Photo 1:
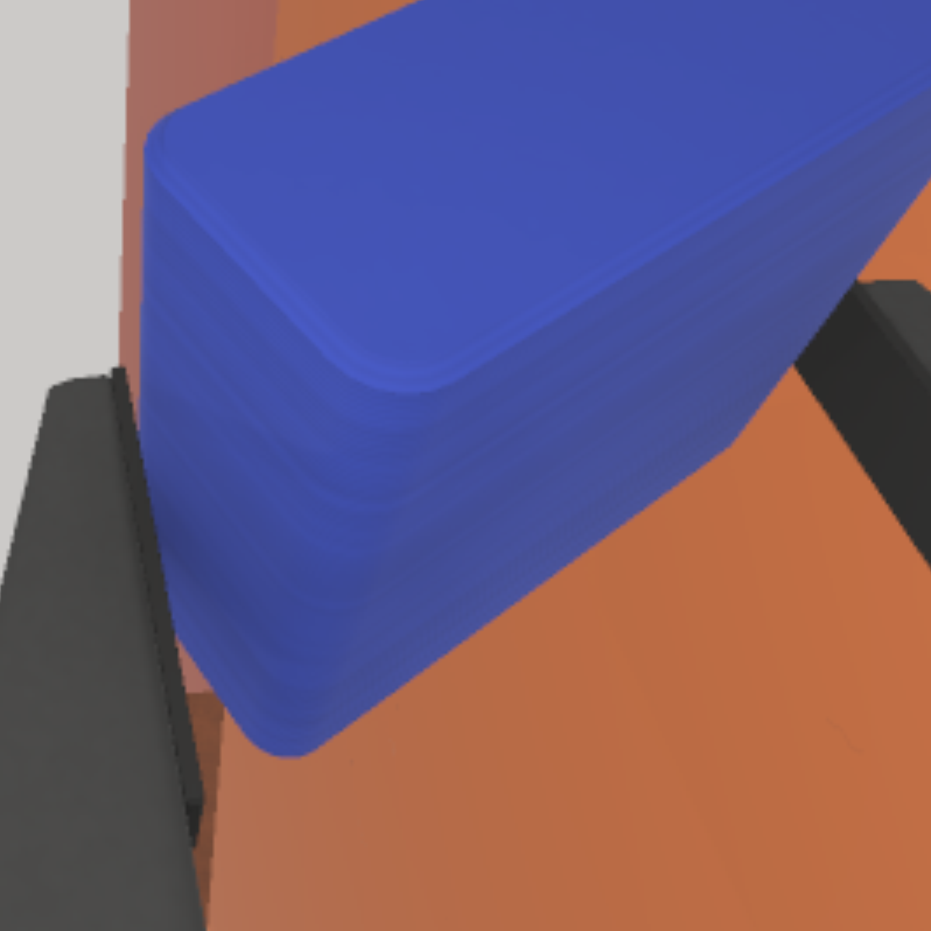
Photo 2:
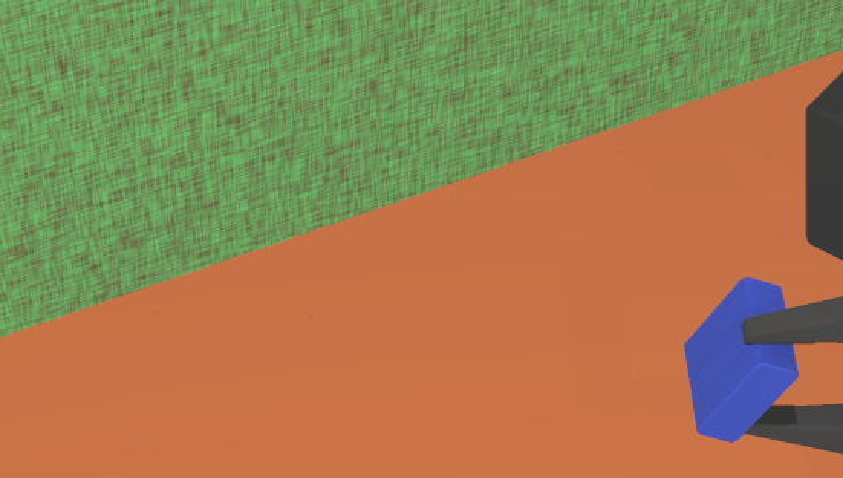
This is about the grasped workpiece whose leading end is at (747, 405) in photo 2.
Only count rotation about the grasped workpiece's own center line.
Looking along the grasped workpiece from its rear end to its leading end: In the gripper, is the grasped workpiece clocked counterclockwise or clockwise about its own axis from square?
Counterclockwise

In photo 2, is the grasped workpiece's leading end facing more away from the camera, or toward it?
Toward
